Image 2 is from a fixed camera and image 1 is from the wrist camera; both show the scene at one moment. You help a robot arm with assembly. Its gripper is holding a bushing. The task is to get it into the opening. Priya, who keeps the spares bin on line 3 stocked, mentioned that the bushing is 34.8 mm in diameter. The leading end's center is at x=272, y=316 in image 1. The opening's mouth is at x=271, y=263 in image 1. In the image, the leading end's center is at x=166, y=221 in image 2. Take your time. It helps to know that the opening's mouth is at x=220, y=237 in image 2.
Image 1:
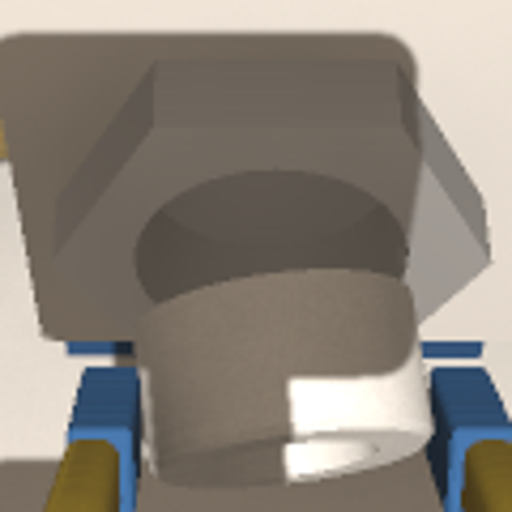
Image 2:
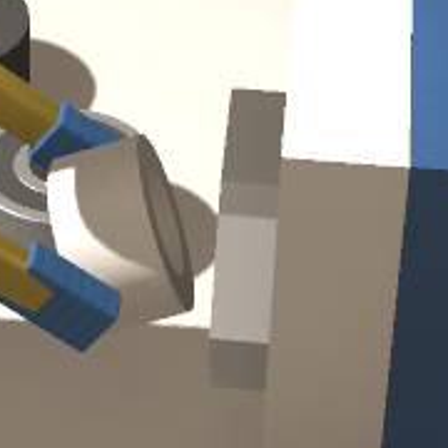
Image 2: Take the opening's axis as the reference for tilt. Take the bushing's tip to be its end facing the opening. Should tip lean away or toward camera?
away

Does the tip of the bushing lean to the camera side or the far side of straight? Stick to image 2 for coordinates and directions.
It leans to the camera side, by 7°.

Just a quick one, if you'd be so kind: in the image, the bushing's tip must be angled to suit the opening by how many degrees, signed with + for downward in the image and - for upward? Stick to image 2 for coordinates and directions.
+20°

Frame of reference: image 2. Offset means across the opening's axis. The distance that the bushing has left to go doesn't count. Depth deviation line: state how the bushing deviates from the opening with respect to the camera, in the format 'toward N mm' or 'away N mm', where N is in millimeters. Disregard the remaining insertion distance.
toward 1.5 mm

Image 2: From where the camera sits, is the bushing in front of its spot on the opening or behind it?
in front
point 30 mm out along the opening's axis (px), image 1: x=275, y=462
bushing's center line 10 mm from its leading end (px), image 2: x=116, y=236
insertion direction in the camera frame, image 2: [0.99, 0.07, -0.08]
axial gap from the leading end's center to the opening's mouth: 10.5 mm
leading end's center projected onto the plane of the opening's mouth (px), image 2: x=221, y=226
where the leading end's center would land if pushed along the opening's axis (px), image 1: x=271, y=251

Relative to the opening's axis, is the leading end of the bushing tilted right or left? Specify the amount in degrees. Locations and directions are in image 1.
left, 6 degrees

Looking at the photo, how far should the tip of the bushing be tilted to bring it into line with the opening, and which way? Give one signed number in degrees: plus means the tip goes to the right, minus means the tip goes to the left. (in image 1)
6°
